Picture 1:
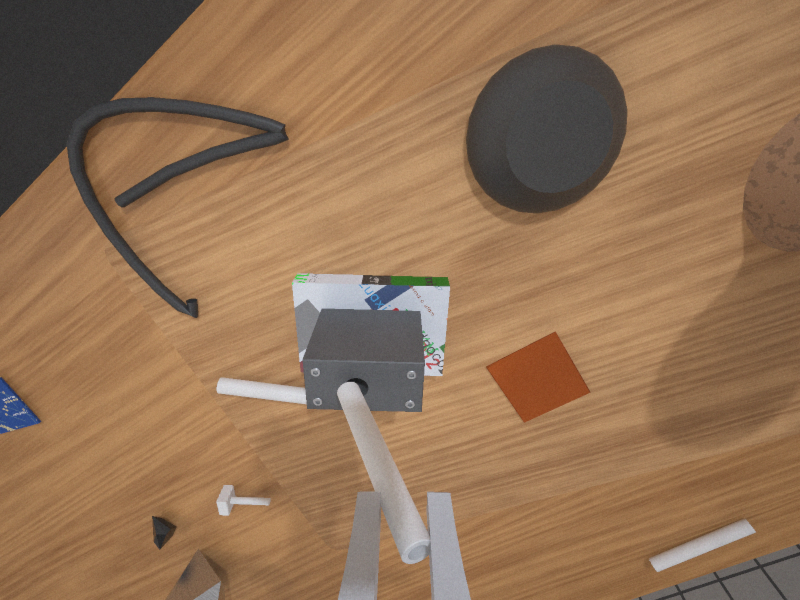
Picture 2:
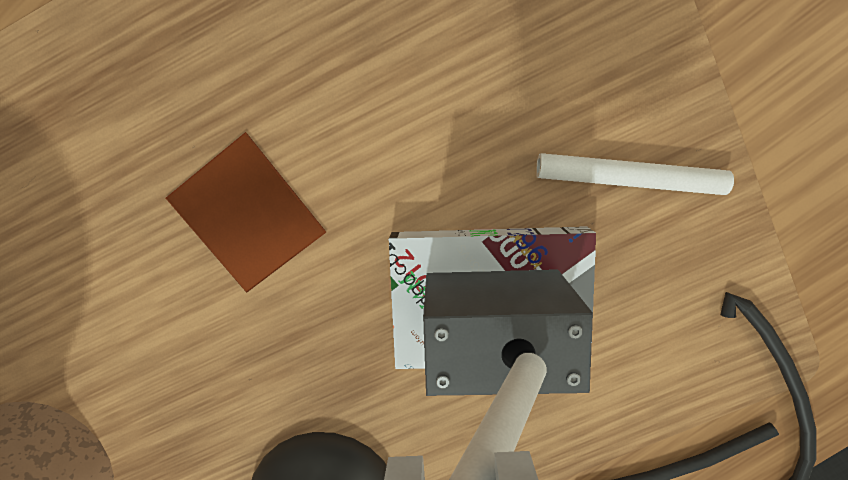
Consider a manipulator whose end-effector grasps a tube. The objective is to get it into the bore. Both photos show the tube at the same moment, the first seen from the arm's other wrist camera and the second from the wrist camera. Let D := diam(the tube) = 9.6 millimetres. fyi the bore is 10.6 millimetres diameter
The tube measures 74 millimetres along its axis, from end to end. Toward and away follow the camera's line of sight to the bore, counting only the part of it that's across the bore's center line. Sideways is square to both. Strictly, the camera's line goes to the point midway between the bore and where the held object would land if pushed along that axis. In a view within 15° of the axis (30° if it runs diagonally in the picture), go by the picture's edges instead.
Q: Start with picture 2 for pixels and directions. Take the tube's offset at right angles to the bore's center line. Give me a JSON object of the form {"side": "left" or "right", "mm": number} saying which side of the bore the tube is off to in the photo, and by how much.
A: {"side": "right", "mm": 2}
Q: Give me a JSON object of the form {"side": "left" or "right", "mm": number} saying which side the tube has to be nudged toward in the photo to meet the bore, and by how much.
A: {"side": "left", "mm": 2}
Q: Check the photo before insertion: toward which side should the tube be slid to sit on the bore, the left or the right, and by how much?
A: The left, 2 mm
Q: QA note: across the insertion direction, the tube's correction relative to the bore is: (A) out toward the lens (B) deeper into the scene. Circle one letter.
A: A
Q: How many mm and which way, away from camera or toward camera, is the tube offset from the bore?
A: 3 mm away from the camera.
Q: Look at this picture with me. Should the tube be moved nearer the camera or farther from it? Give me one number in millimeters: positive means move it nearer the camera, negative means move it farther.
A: +3 mm
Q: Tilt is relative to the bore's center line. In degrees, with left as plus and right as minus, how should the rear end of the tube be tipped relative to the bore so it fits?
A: -20°
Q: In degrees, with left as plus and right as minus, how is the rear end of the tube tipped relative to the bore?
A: +20°
